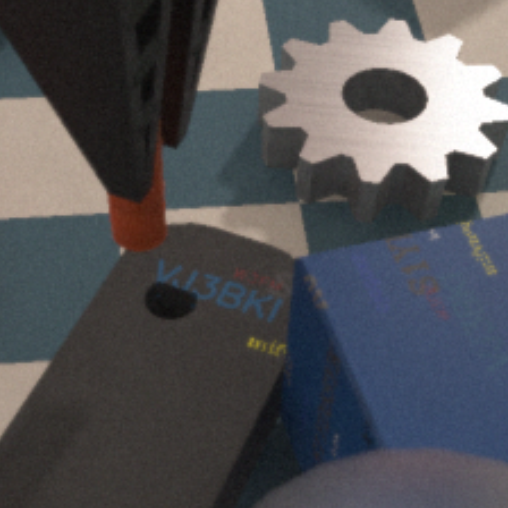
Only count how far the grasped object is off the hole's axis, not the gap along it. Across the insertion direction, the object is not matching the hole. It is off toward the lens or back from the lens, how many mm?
Back from the lens, 2.0 mm.
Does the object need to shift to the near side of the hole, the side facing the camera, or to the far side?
near
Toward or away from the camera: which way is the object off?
Away from the camera
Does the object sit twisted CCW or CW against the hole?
It sits twisted 24.0° CCW.
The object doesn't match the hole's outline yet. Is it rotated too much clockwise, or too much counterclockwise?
It's rotated too much counterclockwise.
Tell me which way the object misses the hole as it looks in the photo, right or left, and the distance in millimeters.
Left, 3.8 millimeters
